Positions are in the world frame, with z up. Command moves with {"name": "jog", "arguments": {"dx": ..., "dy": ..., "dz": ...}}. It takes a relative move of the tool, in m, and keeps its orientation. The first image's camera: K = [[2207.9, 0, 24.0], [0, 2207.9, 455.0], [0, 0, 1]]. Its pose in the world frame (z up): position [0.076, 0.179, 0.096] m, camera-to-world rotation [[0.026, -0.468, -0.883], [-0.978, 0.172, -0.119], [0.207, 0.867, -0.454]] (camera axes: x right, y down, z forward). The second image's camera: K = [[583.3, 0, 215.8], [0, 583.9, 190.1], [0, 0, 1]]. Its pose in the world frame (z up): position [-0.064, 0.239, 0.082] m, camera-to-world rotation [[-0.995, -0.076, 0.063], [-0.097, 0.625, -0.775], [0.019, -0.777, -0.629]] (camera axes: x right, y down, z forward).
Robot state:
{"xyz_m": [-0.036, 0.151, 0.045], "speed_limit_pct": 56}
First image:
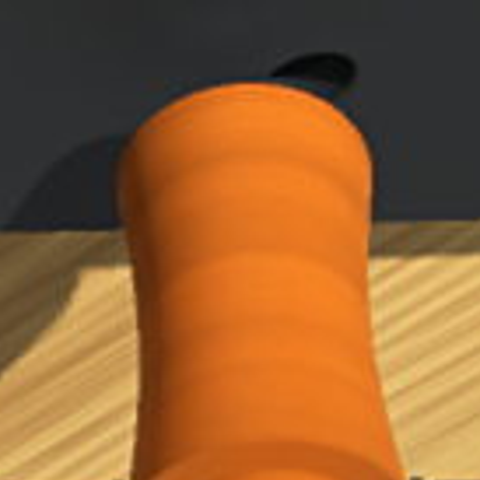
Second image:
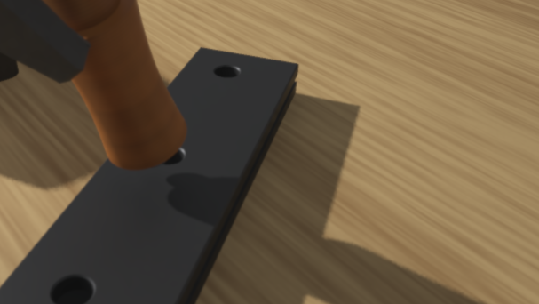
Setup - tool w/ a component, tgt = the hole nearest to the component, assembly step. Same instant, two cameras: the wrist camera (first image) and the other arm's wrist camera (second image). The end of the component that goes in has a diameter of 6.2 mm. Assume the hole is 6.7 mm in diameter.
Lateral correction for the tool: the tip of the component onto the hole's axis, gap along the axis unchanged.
{"name": "jog", "arguments": {"dx": -0.002, "dy": -0.006, "dz": 0.000}}
